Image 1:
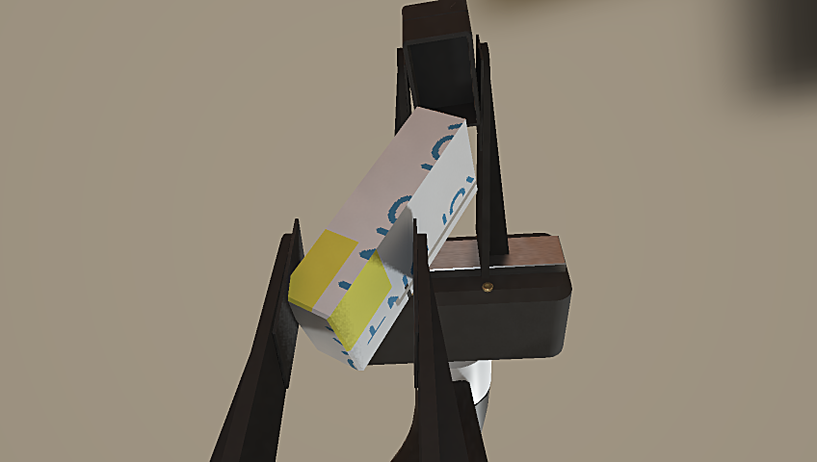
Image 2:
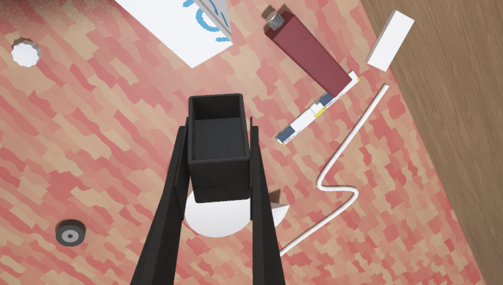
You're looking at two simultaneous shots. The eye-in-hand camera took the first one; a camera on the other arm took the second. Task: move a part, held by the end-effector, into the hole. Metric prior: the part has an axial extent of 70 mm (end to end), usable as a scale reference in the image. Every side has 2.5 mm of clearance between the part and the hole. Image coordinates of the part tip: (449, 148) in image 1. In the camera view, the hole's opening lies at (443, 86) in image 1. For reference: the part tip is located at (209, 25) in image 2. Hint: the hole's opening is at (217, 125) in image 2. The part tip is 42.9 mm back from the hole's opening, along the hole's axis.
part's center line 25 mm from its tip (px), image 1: (409, 208)
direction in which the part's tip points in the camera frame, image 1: [0.50, -0.75, 0.43]
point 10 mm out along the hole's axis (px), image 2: (215, 107)
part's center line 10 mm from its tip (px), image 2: (191, 5)
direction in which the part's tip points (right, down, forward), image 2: [0.52, 0.42, 0.75]
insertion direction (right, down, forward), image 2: [-0.01, 0.67, 0.74]
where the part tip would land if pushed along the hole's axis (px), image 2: (217, 116)
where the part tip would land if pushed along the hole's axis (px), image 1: (442, 74)
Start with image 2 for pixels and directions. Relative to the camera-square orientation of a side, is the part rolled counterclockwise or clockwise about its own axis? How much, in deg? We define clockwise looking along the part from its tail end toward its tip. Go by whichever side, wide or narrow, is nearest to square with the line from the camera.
23° clockwise
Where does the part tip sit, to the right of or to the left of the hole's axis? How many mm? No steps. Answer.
0.4 mm right
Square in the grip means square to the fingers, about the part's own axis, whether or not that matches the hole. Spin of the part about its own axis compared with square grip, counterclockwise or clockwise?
counterclockwise
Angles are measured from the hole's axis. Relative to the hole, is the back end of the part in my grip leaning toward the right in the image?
No
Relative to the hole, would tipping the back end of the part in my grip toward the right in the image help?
Yes
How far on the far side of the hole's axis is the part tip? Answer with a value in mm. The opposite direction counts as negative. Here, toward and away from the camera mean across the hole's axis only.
+4.8
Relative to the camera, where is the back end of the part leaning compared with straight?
Toward the camera
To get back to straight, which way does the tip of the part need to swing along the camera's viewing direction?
Toward the camera
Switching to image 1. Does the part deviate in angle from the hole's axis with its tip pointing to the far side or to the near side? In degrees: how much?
11° to the near side
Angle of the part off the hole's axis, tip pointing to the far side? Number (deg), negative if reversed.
-11
